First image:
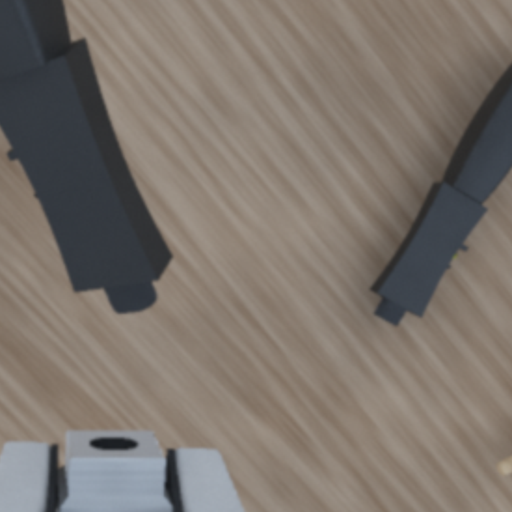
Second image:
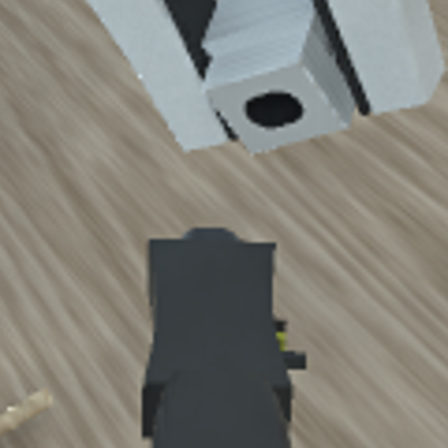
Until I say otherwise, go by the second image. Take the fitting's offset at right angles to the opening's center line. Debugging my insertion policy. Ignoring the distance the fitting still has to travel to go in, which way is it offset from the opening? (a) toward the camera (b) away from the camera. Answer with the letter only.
b
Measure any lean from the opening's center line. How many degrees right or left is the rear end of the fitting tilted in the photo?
9° right.
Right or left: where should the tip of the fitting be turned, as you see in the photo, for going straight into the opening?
right
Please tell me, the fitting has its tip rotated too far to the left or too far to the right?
Too far to the left.
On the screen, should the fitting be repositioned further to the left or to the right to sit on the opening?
It should be repositioned further to the right.
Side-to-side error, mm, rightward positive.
-2.4 mm
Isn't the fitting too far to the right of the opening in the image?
No
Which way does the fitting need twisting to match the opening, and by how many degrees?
Counterclockwise, 33°
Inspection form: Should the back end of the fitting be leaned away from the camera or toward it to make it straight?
The back end should be leaned 28° away from the camera.
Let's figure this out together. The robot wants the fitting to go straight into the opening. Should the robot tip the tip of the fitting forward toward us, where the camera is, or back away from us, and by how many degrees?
Forward toward us, 28 degrees.
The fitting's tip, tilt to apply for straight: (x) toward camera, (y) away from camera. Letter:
x
